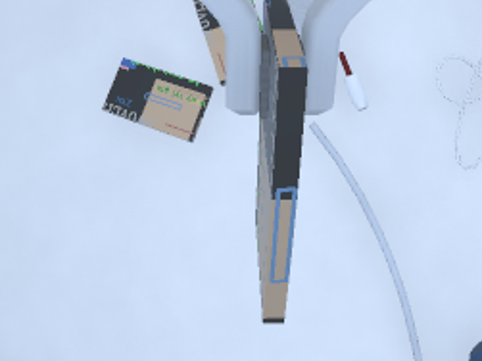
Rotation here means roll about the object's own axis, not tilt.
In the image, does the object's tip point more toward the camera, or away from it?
Away
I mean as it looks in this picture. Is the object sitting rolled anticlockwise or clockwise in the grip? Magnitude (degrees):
0°
